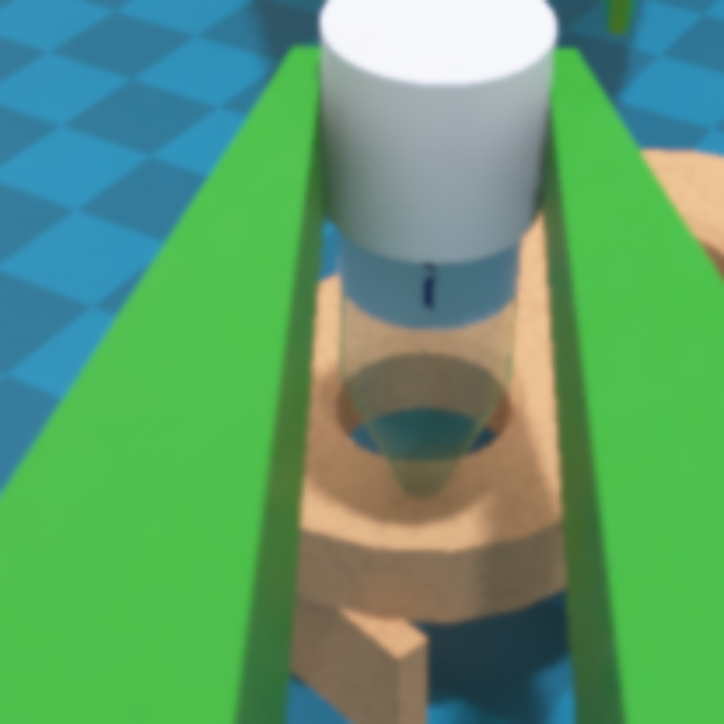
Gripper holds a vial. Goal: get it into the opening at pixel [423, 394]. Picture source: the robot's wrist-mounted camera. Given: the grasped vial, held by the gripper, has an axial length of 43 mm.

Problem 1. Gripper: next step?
Swing the vial's upper end 2 deg further from the camera, pivoting on its tip. Move the vial 11.8 mm further from the camera. Then slide it straight in.

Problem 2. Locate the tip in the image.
(421, 484)

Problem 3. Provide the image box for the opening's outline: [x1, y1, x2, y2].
[335, 341, 511, 452]

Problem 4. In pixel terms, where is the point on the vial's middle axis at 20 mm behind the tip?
(428, 284)

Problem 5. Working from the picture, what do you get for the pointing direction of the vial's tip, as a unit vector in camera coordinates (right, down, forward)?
[-0.04, 0.87, 0.50]

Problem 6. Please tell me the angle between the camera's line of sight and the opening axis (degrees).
52

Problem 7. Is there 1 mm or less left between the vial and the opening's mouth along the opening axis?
Yes

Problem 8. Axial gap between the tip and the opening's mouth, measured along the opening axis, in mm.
0.2 mm

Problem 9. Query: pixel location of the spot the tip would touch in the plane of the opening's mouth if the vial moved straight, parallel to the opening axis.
(421, 486)

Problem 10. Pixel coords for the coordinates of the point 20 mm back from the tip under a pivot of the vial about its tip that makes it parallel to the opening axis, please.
(422, 278)
